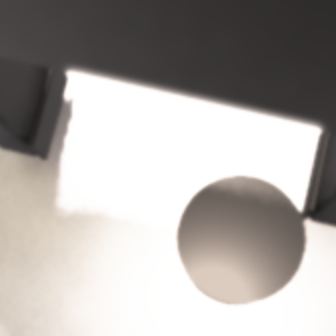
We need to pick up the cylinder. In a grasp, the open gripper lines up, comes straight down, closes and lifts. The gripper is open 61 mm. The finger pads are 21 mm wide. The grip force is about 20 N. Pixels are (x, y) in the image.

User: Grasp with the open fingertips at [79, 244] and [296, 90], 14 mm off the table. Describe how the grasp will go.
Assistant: A finger catches its edge, and pushes it aside.
